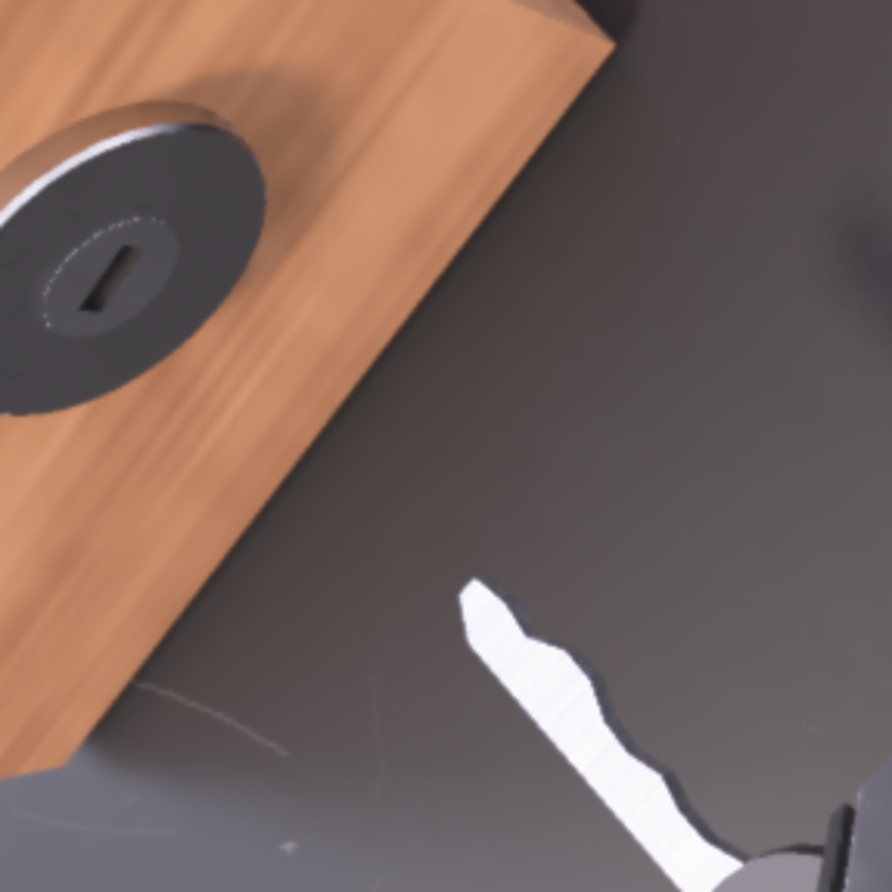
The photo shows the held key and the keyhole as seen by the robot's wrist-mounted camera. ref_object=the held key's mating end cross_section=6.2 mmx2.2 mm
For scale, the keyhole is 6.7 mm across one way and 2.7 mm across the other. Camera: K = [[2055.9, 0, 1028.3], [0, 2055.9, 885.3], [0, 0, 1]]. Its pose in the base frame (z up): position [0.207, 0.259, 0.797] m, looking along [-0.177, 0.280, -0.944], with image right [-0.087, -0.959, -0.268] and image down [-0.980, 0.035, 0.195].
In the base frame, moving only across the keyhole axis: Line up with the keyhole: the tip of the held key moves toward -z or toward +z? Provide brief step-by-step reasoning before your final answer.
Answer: Move to the right ≈ -4.2 mm, along [0.58, -0.69, -0.43]
Move away from the viewer ≈ 0.2 mm, along [-0.28, 0.33, -0.90]
z: -4.2 × -0.43 + 0.2 × -0.9 = 1.6 mm
Answer: +z
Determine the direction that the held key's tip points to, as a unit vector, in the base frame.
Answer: [0.79, 0.61, 0.00]
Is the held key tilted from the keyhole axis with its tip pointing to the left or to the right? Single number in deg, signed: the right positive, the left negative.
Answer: 2
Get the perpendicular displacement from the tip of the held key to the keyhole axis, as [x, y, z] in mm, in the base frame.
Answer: [-2.5, 3.0, 1.6]
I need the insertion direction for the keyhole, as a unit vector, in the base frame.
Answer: [0.76, 0.65, 0.00]
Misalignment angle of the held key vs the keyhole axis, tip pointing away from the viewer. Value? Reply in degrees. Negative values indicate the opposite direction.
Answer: -1
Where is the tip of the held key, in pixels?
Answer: (475, 585)
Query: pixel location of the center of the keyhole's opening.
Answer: (111, 278)
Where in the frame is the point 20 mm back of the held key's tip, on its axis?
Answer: (643, 780)
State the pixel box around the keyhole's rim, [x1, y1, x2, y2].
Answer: [77, 244, 146, 312]
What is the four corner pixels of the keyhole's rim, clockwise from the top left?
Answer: (122, 244), (146, 247), (101, 312), (77, 310)
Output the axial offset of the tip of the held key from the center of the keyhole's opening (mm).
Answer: 37.5
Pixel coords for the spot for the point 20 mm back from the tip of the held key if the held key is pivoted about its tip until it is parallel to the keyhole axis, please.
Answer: (650, 772)
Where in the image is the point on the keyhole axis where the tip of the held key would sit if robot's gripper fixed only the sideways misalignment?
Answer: (434, 623)
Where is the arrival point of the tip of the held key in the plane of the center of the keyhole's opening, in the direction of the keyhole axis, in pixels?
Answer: (152, 242)
